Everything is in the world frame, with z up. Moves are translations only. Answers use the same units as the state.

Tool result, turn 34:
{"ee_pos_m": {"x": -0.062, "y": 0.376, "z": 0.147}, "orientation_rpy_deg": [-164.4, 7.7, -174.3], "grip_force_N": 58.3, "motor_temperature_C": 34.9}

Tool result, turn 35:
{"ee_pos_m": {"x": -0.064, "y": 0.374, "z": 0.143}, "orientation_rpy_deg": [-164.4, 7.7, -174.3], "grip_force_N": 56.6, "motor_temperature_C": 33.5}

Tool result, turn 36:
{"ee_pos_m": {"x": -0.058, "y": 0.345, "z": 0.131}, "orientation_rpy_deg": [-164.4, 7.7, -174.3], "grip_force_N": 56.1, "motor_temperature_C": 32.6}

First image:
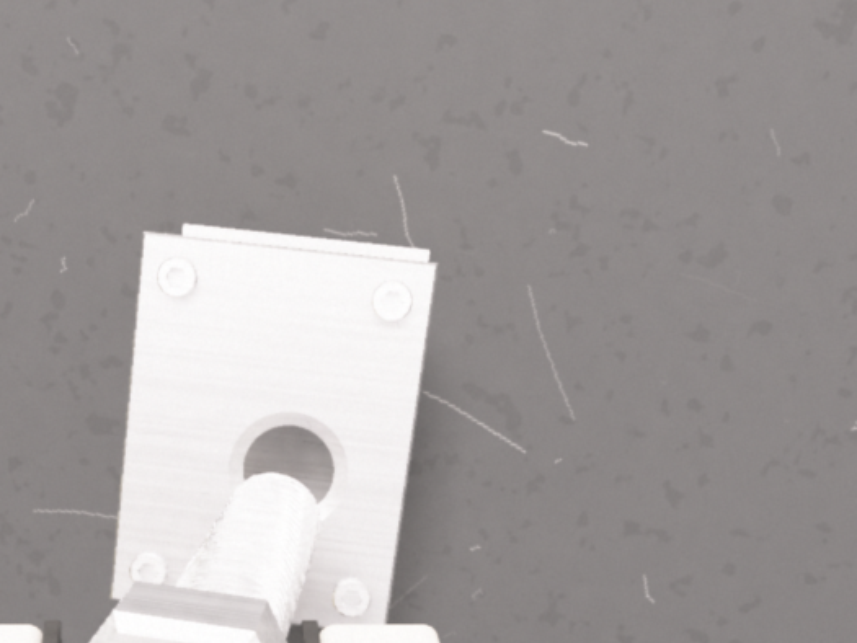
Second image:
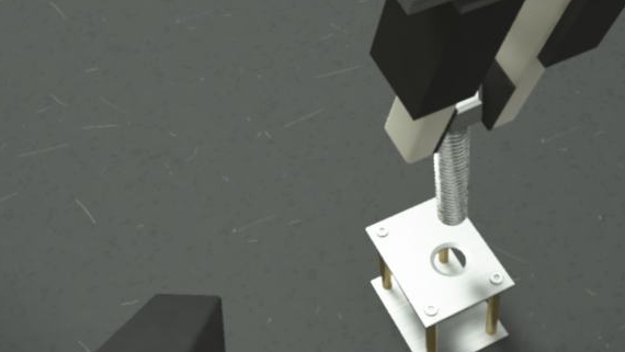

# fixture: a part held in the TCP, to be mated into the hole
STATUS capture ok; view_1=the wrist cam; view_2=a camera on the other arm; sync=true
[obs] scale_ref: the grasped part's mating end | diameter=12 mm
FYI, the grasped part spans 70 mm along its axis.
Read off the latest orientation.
[-164.4, 7.7, -174.3]
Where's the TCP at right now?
{"x": -0.058, "y": 0.345, "z": 0.131}
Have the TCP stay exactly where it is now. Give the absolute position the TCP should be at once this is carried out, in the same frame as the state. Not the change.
{"x": -0.058, "y": 0.345, "z": 0.131}
